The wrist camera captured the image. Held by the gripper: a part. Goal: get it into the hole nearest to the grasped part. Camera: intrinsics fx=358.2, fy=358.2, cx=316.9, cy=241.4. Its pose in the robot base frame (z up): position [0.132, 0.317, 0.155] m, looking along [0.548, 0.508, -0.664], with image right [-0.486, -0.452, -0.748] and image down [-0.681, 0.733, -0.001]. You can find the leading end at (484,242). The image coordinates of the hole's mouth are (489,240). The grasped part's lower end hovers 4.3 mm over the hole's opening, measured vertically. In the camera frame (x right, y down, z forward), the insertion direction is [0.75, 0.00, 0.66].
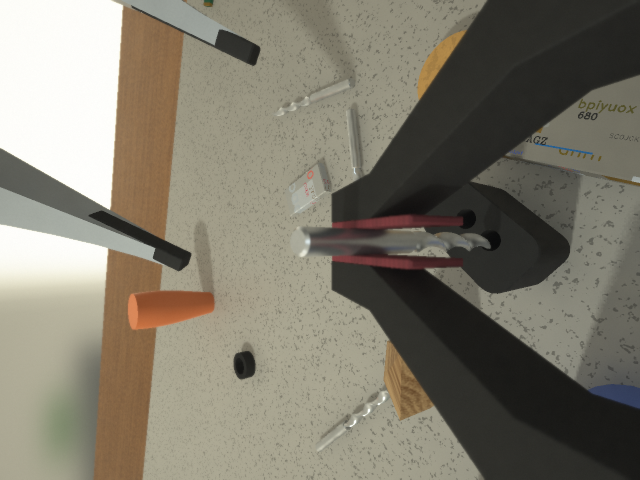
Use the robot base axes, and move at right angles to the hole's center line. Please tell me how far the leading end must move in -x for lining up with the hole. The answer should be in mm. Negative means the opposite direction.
0

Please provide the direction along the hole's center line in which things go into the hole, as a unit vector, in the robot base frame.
[0.00, 0.00, -1.00]

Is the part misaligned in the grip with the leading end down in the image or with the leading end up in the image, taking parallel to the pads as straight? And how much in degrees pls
0°

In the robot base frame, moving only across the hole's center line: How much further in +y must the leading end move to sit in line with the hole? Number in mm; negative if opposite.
0

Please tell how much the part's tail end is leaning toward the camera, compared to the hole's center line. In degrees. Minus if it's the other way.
0

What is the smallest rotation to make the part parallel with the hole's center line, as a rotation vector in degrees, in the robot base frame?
[0, 0, 0]

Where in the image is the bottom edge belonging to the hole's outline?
(489,251)

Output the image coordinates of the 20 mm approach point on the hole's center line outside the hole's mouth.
(460,240)

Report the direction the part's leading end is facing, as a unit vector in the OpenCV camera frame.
[0.75, 0.00, 0.66]

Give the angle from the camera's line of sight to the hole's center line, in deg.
23°

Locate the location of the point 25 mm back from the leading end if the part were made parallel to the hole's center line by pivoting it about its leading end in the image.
(445,242)

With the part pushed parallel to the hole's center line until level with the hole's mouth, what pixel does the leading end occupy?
(489,242)
